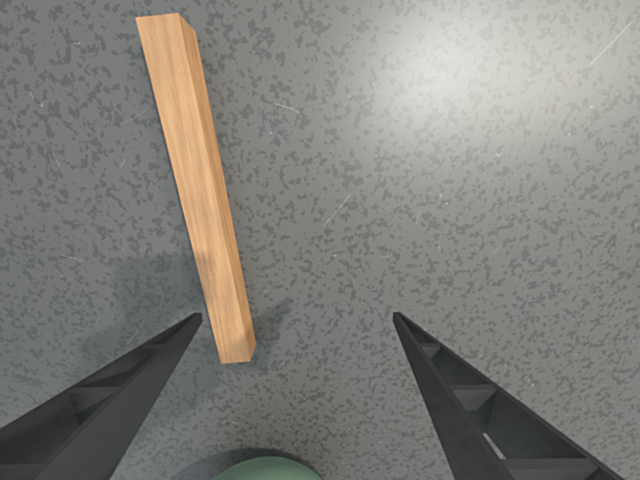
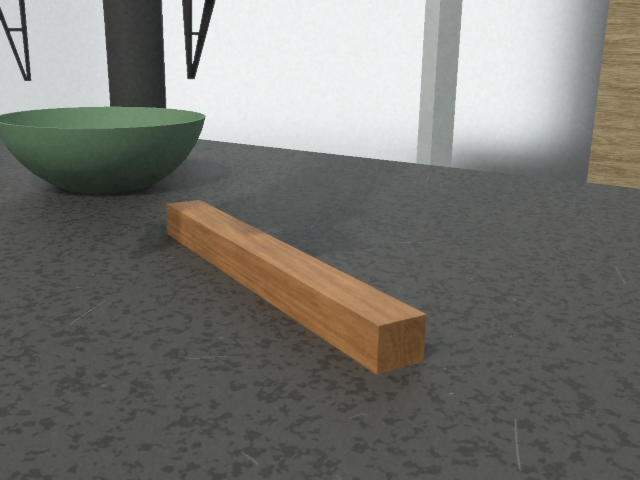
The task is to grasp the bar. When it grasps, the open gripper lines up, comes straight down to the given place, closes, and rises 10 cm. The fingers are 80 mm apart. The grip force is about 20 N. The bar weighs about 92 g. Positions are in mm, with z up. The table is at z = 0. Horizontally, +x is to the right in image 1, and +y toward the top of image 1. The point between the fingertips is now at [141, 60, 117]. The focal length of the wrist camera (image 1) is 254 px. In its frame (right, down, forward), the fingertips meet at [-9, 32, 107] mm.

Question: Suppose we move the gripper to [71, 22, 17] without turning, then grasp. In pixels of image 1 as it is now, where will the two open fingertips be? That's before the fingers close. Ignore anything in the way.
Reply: [176, 287] and [272, 287]

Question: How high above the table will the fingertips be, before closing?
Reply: 17 mm

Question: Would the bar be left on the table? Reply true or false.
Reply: false
